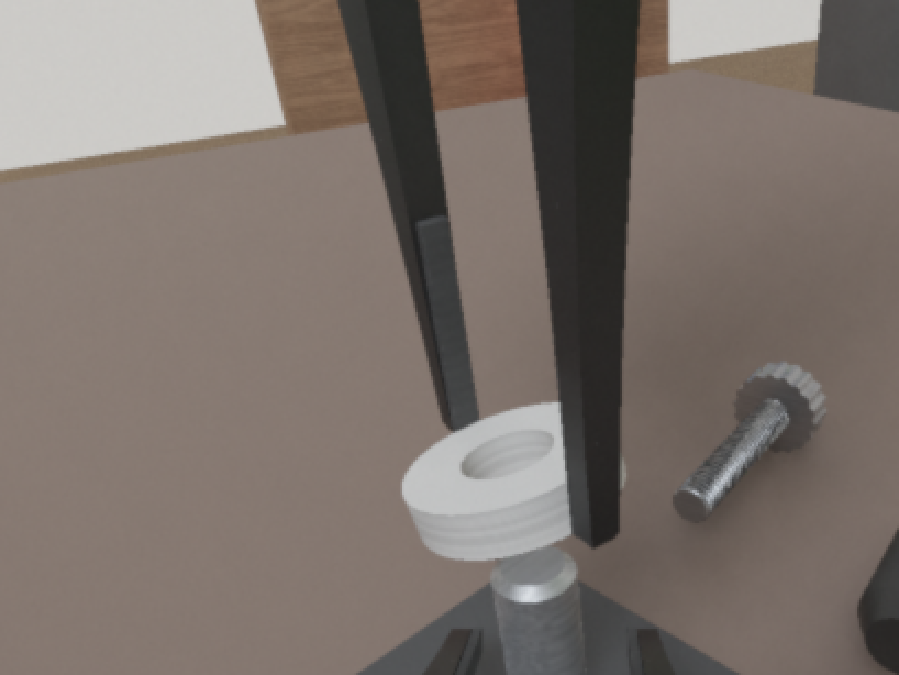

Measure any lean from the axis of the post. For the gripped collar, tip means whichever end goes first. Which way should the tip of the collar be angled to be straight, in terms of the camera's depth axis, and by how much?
Away from the camera, 7.4°
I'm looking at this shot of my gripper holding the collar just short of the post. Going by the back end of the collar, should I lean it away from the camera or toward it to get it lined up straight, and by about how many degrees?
Toward the camera, 7.4°
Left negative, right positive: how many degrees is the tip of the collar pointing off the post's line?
10.5°
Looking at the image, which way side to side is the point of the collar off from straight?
Right
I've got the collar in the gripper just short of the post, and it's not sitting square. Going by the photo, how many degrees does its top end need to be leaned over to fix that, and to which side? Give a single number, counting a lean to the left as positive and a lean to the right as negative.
-10.5°
